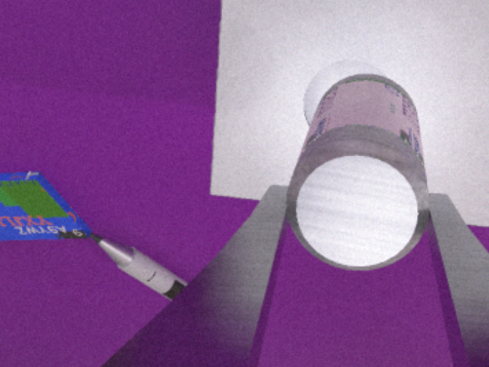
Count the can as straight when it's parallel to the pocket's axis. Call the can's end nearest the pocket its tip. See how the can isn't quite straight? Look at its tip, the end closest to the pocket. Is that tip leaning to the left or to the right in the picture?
Right
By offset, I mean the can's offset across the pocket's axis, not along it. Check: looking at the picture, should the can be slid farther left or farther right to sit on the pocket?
Farther left
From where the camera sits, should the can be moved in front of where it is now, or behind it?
behind
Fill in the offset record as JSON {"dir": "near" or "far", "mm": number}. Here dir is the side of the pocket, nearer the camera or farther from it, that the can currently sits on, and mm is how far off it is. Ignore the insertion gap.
{"dir": "near", "mm": 3.2}
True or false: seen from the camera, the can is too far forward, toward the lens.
True
